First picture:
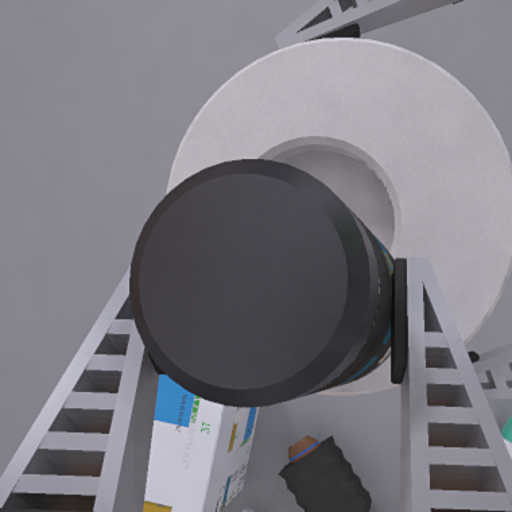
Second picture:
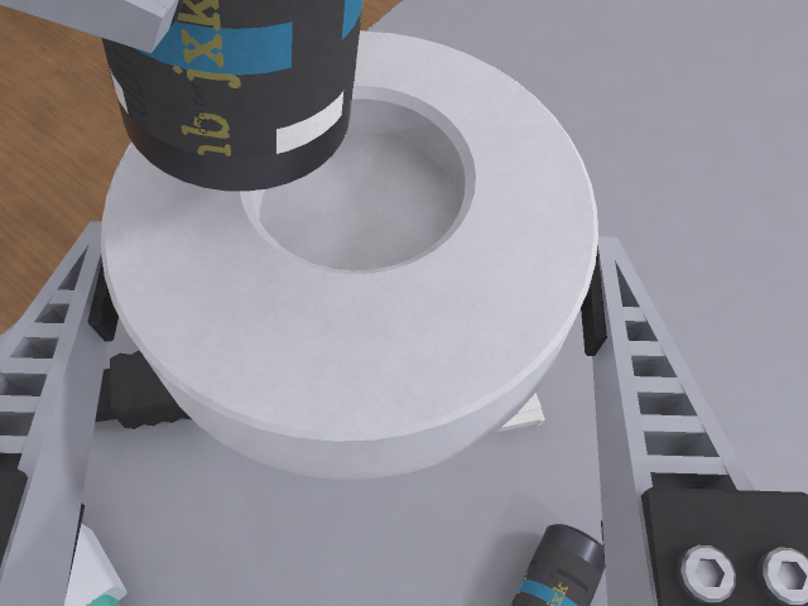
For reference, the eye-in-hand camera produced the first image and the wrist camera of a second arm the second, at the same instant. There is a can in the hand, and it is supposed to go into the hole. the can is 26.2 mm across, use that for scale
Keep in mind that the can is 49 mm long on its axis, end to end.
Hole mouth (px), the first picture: [314, 224]
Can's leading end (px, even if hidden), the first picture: [329, 305]
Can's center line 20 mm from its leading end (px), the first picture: [302, 297]
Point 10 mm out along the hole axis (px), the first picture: [307, 220]
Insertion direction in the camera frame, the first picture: [0.08, -0.05, 1.00]
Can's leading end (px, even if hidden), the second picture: [239, 116]
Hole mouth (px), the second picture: [357, 172]
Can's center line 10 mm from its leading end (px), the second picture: [235, 49]
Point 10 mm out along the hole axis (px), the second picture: [355, 118]
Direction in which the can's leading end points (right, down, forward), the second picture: [-0.14, 0.52, 0.84]
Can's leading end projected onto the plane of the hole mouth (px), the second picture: [250, 159]
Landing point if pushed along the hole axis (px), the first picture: [333, 303]
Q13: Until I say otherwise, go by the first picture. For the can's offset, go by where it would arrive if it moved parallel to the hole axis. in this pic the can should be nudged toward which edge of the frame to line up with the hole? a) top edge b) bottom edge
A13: a
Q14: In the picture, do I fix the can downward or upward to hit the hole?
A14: Fix it upward in the picture.
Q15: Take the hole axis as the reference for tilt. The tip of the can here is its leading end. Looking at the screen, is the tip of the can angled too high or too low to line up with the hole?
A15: Too low
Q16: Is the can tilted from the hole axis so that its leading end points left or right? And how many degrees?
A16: 5° right
